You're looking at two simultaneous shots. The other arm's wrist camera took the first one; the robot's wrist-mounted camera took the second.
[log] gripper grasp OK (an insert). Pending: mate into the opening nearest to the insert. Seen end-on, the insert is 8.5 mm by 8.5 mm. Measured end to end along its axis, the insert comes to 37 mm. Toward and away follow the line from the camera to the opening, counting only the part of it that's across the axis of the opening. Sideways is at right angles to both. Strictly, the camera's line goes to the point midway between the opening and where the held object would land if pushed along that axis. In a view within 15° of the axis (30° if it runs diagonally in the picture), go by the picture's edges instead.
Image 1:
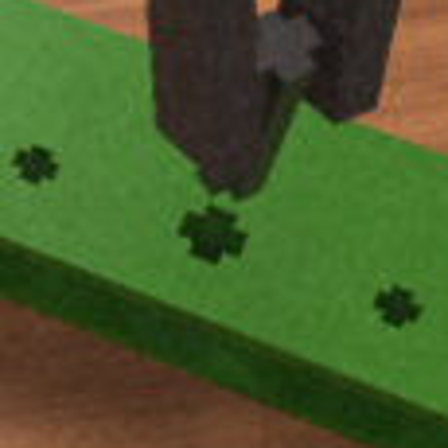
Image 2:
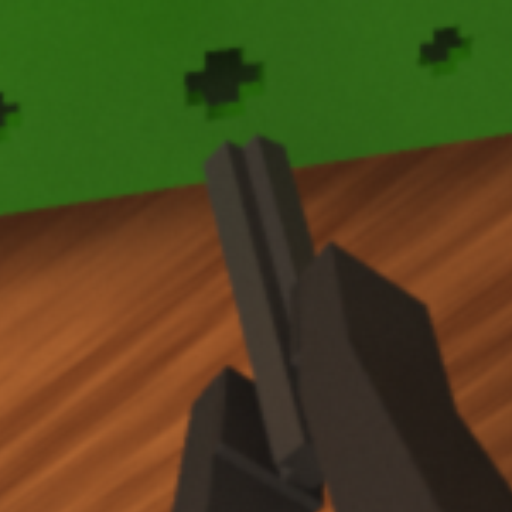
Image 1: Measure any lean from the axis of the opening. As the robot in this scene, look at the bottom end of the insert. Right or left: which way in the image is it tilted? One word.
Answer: right

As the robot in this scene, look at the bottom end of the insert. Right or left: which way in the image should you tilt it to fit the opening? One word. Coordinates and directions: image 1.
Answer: left

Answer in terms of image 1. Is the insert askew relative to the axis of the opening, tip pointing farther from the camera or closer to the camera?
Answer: farther
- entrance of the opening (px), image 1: (213, 234)
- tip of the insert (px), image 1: (231, 171)
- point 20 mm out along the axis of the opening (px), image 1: (252, 155)
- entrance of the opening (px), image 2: (225, 84)
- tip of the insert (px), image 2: (245, 164)
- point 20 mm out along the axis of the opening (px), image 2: (270, 187)
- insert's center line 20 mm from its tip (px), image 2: (284, 314)
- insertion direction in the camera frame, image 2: [-0.27, -0.64, 0.72]
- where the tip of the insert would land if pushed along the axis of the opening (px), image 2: (211, 87)
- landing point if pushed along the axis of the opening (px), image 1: (202, 230)

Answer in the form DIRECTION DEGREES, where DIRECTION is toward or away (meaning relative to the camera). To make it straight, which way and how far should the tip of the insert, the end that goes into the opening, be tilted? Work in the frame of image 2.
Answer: away 10

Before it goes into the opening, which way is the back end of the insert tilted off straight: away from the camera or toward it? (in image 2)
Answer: The back end is tilted 10° away from the camera.
